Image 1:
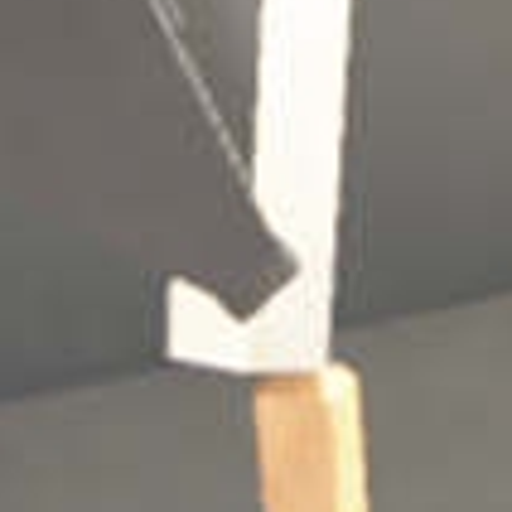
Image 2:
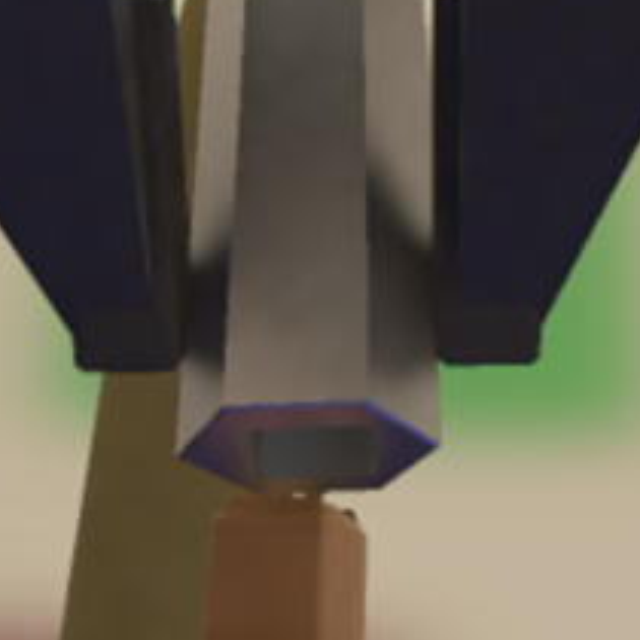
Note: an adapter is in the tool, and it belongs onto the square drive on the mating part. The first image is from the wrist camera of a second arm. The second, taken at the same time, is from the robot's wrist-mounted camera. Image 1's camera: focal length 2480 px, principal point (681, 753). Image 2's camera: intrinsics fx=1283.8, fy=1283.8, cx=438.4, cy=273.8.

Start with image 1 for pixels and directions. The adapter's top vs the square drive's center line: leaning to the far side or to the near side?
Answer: Far side

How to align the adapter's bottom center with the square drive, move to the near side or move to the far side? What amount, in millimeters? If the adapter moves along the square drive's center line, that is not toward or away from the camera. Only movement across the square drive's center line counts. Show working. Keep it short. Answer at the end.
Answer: Image 1: bottom at (249, 356), square drive at (304, 371)
Image 2: bottom at (308, 454), square drive at (293, 503)
Let g be the gap along the axis, d the offset away from image 1's camera, and s the offset to the right in image 1
s ≈ -6.1 mm
In image 1 it looks 2.0 mm out along the axis: 0.97 g + 0.22 d = 2.0
In image 2 it looks 1.0 mm across the axis (right is positive): -1.0 d + 0.09 s = 1.0
Solving: g = 2.4 mm, d = -1.5 mm
=> Far side, 1.5 mm

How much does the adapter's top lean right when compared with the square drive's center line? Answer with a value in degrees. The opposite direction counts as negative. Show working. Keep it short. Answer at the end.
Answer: Bottom at (249, 356)
30 mm back along its center line: (262, 88)
If it were straight, that would be at (225, 88)
The difference has a component of 37.5 px right
At about 9.16 px/mm, that's 37.5 / 9.16 = 4.1 mm
Its top leans asin(4.1 / 30) = 8° that way, so its bottom points left
=> 8

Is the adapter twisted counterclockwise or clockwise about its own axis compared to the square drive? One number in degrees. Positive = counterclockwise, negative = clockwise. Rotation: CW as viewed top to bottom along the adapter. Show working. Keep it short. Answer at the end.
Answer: Across its bottom, its midline runs from (172, 350) to (325, 363)
Matched to the square drive, that would run from (176, 347) to (322, 366)
So it's rolled about 16° counterclockwise
=> 16
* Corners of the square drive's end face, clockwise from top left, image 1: (261, 379), (282, 363), (345, 364), (326, 380)
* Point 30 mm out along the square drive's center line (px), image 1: (282, 106)
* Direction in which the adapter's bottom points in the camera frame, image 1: [-0.10, 0.94, 0.31]
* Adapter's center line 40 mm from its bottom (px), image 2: (315, 39)
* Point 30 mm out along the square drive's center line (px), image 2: (310, 161)
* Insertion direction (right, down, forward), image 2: [-0.01, 0.93, -0.38]
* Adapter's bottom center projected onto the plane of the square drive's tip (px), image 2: (307, 486)
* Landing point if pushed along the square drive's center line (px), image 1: (251, 377)

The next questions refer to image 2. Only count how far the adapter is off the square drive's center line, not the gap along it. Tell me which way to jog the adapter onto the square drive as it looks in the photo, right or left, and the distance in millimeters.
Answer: Left, 1.0 millimeters

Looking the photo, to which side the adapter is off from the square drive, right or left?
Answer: Right

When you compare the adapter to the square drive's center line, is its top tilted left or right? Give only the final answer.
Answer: Left

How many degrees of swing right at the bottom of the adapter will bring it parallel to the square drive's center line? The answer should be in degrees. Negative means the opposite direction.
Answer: -2
